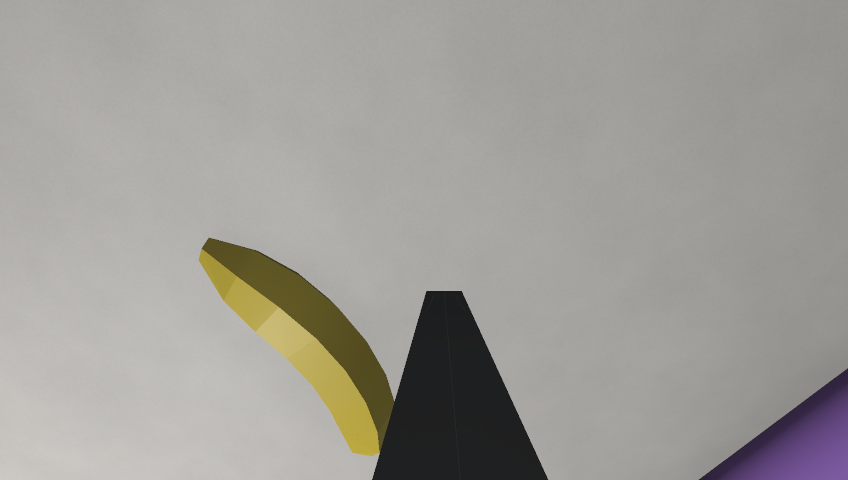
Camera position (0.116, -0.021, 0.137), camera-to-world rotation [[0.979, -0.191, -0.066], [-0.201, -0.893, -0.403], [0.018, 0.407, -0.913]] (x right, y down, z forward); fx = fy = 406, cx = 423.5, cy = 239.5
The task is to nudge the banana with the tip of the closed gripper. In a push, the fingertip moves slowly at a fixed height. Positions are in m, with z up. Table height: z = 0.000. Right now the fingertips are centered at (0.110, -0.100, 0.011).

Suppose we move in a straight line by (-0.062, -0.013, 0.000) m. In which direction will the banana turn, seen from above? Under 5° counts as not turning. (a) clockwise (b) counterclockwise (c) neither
b

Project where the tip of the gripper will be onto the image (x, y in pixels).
(290, 354)

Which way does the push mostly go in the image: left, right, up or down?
left

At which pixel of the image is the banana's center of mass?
(325, 358)

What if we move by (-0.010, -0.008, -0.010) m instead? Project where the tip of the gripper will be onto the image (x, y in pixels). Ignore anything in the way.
(421, 304)

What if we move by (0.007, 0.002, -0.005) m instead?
(461, 280)
